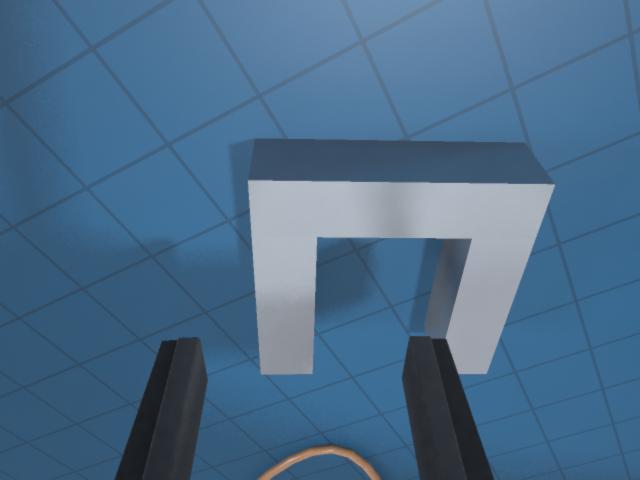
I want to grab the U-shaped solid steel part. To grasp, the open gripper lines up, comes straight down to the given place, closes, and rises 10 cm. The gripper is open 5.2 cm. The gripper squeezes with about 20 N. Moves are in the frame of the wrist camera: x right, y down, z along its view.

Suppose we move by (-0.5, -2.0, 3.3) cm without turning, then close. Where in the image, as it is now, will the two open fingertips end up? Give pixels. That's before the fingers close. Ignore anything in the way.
(211, 273) and (372, 272)

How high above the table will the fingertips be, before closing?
0.9 cm

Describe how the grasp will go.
It's held firmly, and lifts cleanly.
